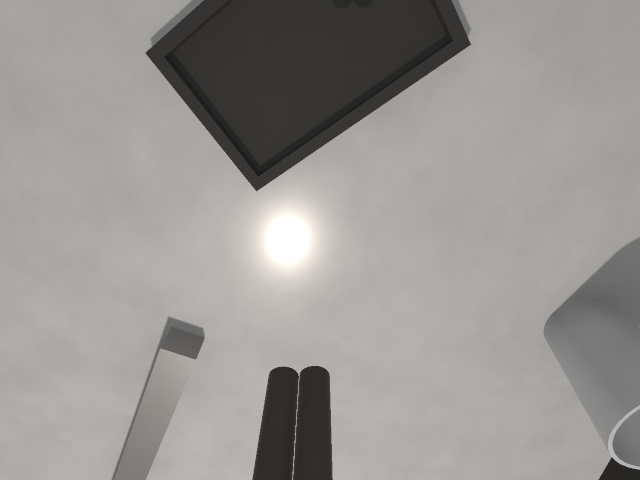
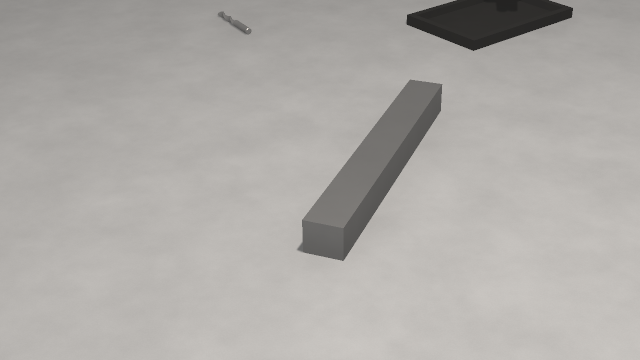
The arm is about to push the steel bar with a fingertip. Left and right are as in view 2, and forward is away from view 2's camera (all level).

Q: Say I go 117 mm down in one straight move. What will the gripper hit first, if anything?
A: Nothing
